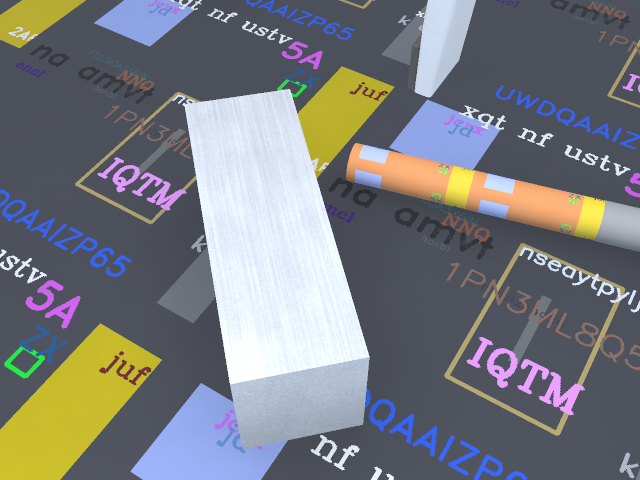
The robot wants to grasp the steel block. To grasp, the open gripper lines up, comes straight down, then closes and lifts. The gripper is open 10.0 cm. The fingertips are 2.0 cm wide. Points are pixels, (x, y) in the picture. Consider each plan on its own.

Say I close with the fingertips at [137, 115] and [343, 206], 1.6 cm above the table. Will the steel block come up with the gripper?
No.

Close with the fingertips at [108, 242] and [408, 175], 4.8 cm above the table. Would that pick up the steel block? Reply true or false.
false
